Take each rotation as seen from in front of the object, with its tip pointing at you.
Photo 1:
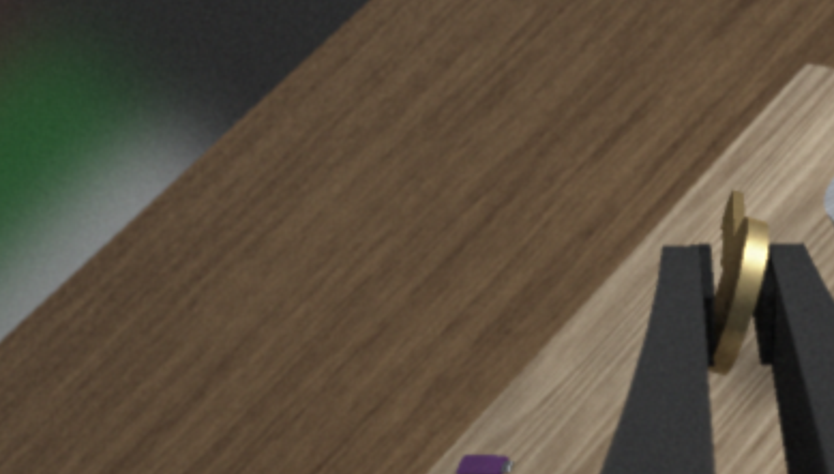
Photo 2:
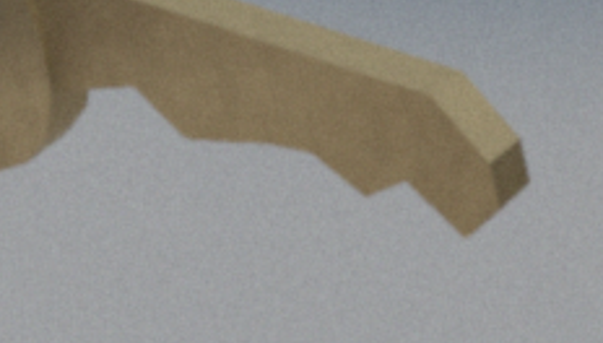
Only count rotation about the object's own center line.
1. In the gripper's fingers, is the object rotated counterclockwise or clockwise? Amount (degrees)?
16.5° counterclockwise
